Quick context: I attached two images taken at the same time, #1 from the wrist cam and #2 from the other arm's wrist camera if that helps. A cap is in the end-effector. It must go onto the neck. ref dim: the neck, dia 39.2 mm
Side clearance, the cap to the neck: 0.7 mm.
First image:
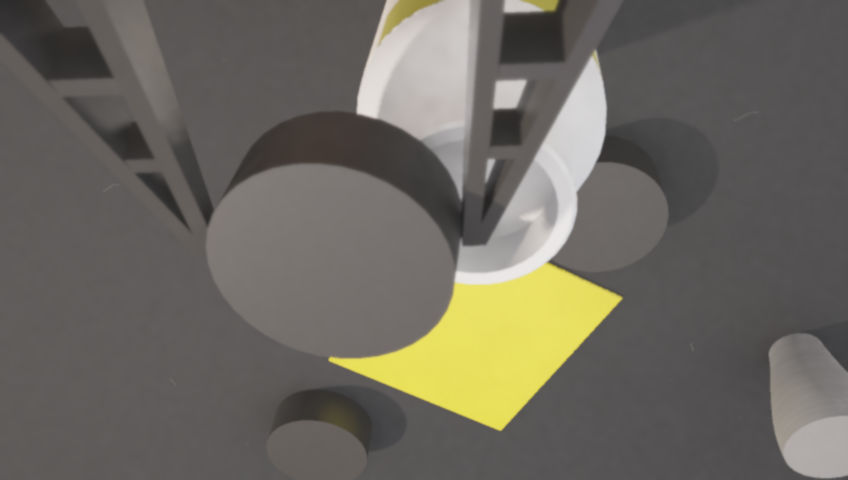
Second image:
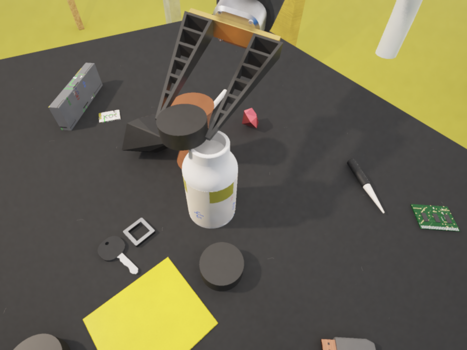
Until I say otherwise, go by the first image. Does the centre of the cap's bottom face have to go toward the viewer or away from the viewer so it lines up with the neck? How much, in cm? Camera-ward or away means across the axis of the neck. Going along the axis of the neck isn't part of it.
Toward, 0.39 cm

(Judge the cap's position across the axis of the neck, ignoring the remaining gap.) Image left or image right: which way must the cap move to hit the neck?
Image right

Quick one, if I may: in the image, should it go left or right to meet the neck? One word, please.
right

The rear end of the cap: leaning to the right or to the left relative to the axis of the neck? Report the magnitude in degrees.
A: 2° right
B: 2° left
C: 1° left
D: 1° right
B

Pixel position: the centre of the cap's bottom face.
[348, 212]

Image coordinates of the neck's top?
[475, 210]

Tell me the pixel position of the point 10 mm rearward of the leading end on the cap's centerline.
[338, 243]

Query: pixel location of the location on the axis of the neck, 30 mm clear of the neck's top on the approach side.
[470, 313]

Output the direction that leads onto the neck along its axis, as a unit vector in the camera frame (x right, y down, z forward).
[0.08, -0.60, 0.79]

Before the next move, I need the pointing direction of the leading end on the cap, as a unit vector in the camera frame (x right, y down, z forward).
[0.11, -0.61, 0.78]

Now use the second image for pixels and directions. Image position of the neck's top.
[208, 142]

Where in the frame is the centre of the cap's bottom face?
[184, 133]

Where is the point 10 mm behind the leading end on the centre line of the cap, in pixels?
[182, 125]

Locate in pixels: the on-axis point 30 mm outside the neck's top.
[207, 116]

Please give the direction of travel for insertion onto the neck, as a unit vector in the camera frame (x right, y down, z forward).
[-0.03, 0.64, 0.76]

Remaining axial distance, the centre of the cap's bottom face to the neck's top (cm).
0.19 cm

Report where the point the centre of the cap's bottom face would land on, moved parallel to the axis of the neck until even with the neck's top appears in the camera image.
[184, 135]

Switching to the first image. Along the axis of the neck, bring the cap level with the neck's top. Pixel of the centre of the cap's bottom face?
[350, 206]
